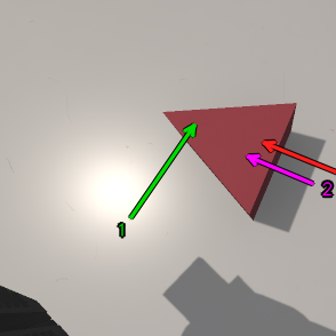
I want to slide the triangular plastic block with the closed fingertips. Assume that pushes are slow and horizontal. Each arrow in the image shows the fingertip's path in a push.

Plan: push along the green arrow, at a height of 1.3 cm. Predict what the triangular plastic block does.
It slides, and turns clockwise by about 40° (seen from above).
